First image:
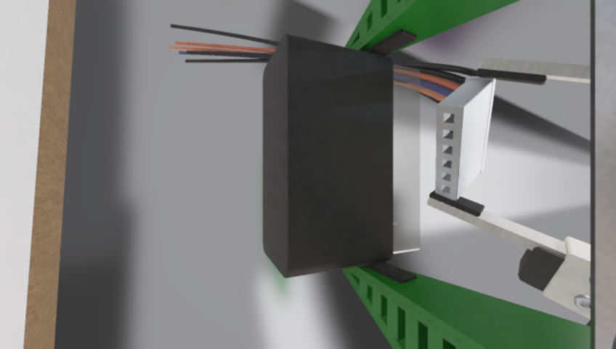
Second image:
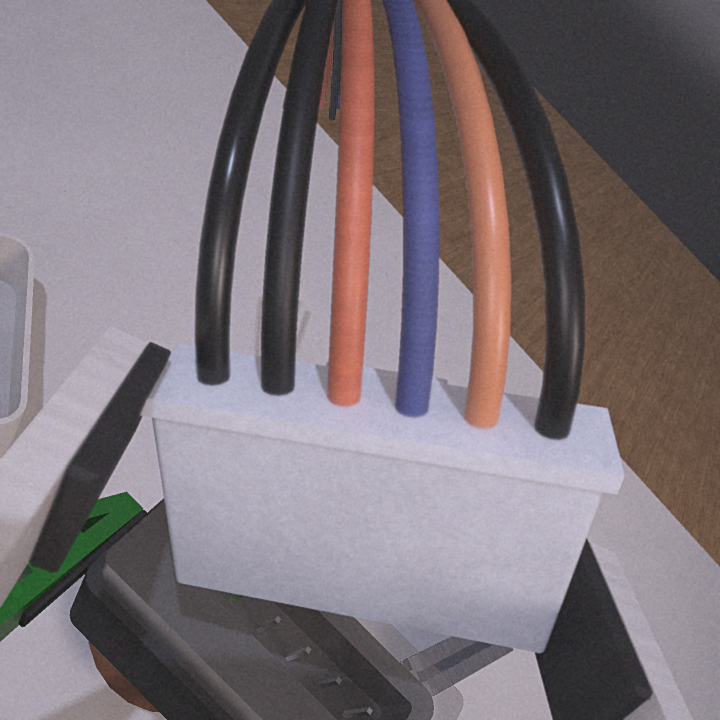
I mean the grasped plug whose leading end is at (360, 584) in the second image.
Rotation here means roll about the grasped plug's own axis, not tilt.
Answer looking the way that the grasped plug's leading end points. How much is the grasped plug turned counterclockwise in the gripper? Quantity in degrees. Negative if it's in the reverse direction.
-8

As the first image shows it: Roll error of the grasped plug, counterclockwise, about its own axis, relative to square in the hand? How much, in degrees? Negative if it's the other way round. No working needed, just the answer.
8

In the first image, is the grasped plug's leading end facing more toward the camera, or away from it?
toward
